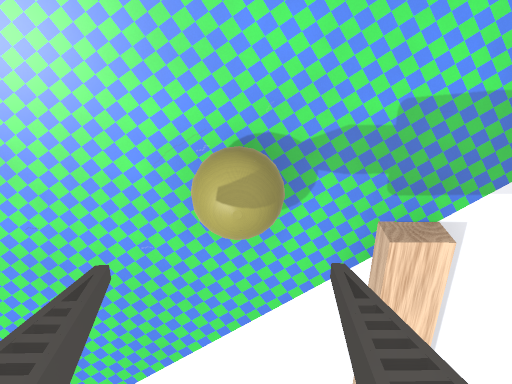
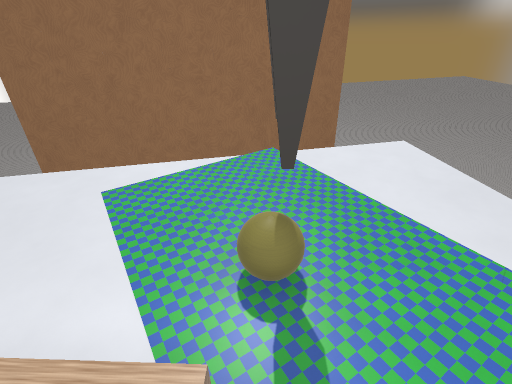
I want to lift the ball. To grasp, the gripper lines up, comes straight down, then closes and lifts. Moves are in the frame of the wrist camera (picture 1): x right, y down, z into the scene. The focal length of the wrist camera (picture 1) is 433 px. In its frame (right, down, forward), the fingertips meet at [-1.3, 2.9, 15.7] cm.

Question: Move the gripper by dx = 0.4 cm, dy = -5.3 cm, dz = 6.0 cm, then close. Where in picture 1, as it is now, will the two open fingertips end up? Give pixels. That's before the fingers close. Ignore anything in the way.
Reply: [159, 144] and [318, 144]

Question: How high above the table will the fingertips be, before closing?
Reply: 3.0 cm

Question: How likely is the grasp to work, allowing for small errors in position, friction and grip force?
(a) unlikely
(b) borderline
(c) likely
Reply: a

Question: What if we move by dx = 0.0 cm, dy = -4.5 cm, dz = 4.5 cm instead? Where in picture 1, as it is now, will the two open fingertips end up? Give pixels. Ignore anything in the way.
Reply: [142, 156] and [314, 156]

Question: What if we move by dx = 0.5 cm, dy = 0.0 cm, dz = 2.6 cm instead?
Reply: [143, 260] and [331, 259]

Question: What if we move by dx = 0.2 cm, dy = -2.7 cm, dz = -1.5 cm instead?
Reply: [102, 197] and [345, 195]

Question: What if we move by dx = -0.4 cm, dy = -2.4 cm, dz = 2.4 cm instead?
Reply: [120, 203] and [311, 202]

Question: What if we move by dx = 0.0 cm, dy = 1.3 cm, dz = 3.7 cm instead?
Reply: [138, 284] and [316, 283]

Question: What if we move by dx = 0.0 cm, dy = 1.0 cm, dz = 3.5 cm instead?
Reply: [136, 280] and [317, 278]

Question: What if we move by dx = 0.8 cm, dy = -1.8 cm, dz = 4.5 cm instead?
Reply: [159, 215] and [330, 214]
